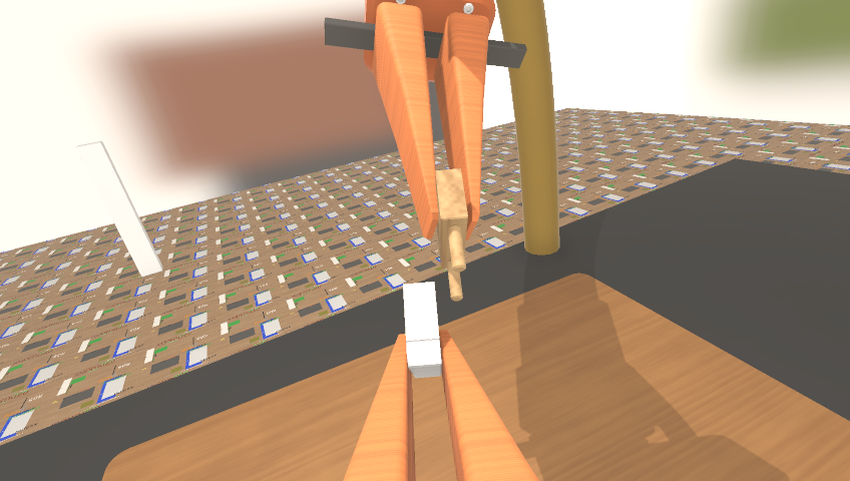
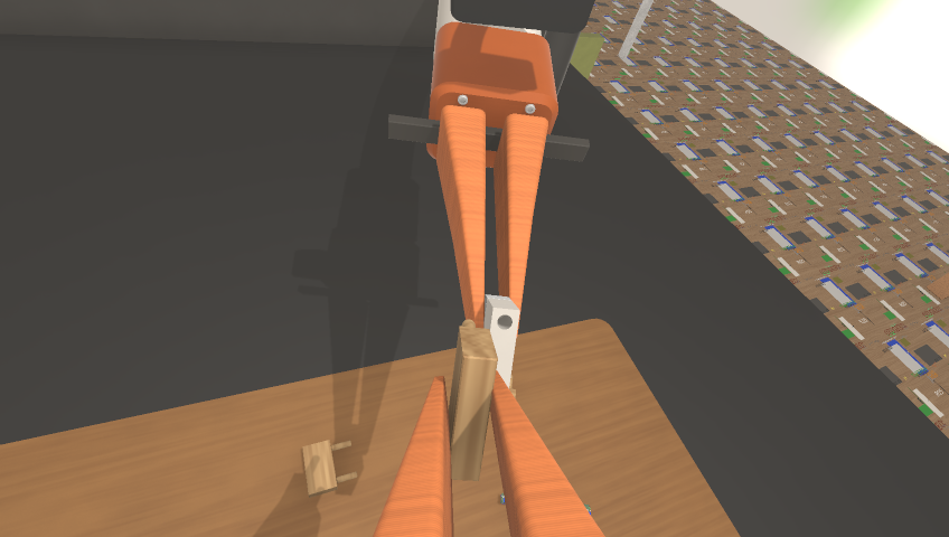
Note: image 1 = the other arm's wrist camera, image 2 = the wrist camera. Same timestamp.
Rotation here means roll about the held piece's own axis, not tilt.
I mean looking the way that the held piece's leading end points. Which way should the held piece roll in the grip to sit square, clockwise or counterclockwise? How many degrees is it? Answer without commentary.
Counterclockwise, 12°
